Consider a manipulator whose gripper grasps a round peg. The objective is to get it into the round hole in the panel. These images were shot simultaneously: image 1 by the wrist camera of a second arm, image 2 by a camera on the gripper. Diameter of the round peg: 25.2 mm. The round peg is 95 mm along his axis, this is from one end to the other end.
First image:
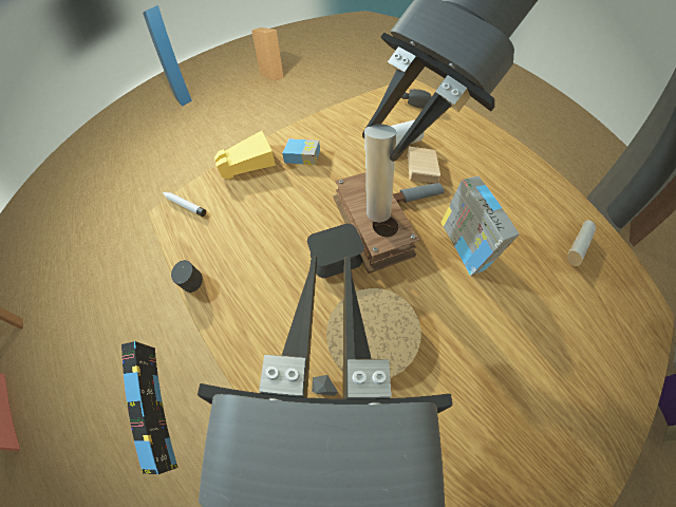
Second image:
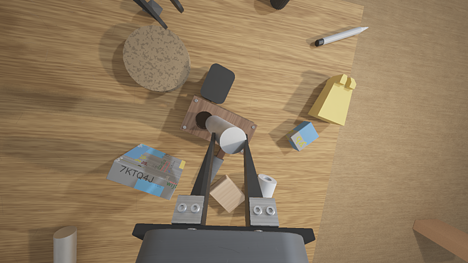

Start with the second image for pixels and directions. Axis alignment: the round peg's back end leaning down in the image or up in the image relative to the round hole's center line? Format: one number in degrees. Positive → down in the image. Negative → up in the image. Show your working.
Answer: Tip at [214, 123]
50 mm back along its center line: [221, 130]
If it were straight, that would be at [216, 129]
The difference has a component of 1.4 px down in the image
At about 0.85 px/mm, that's 1.4 / 0.85 = 1.6 mm
Its back end leans asin(1.6 / 50) = 2° that way, so its tip points up in the image
So: 2

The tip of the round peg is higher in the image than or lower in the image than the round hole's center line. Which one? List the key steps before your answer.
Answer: Tip at [214, 123], round hole at [204, 120]
Gap along the axis ≈ 3.7 mm
Pushed straight in, it lands at [213, 123]
Its miss has a component of 3.4 px down in the image
Scale that way ≈ 0.67 px/mm
Offset = 3.4 / 0.67 = 5.1 mm
So: Lower

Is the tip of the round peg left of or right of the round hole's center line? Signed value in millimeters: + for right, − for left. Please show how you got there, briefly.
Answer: Tip at [214, 123], round hole at [204, 120]
Gap along the axis ≈ 3.7 mm
Pushed straight in, it lands at [213, 123]
Its miss has a component of 9.4 px right
Scale that way ≈ 0.68 px/mm
Offset = 9.4 / 0.68 = 13.8 mm
So: 13.8

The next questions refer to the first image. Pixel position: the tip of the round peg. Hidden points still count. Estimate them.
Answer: [378, 213]

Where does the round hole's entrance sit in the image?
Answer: [385, 225]

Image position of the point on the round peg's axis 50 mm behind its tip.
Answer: [379, 174]

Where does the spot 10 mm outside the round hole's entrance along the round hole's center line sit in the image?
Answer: [386, 220]

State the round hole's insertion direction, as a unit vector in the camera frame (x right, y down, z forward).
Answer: [0.02, 0.48, 0.88]

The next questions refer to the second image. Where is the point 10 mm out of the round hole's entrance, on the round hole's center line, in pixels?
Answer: [204, 121]

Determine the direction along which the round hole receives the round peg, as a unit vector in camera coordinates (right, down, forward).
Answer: [-0.17, -0.18, 0.97]

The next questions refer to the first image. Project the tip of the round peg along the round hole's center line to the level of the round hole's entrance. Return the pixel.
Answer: [378, 215]

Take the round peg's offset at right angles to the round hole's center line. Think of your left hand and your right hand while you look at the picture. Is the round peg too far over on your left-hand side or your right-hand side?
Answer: It's too far over on the left-hand side.

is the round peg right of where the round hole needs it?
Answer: no

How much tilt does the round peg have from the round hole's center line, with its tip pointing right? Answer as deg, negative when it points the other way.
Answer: 6
